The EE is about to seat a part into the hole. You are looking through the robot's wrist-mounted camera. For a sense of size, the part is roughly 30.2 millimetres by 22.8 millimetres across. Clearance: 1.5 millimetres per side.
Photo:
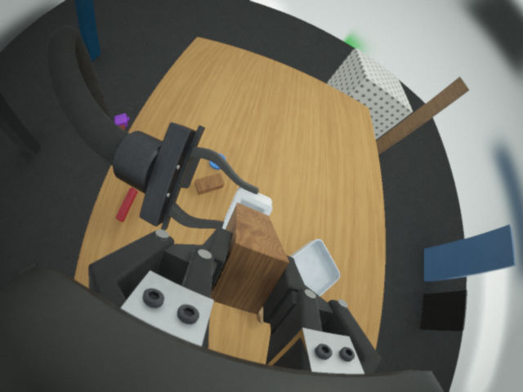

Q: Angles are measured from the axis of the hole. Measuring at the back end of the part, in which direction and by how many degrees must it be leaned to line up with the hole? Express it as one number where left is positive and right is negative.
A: +4°

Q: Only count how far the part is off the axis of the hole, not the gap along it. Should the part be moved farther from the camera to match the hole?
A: Yes

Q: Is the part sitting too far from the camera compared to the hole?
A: No
